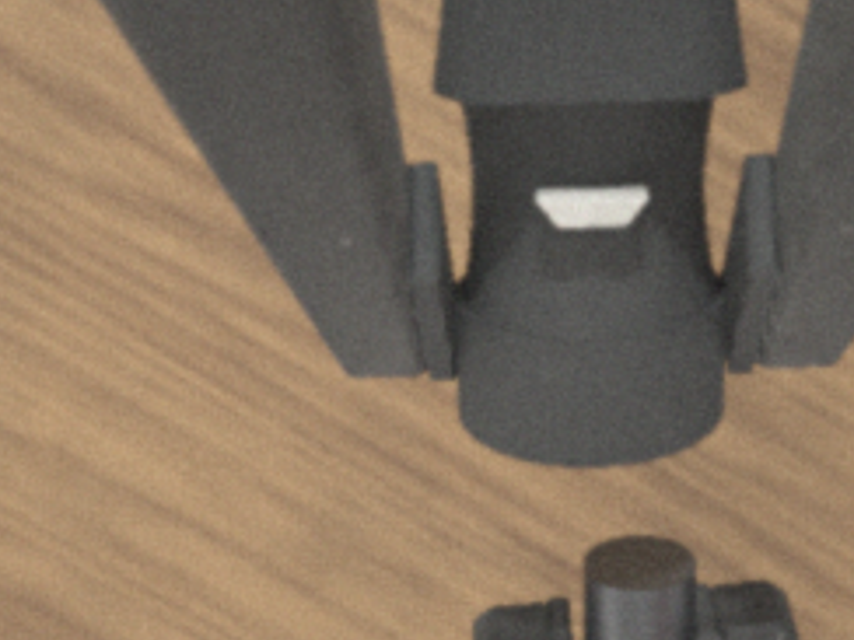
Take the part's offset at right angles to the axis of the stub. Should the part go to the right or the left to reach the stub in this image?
The right

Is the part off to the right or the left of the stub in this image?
The left

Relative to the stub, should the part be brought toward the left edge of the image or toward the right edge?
It should be brought toward the right edge.
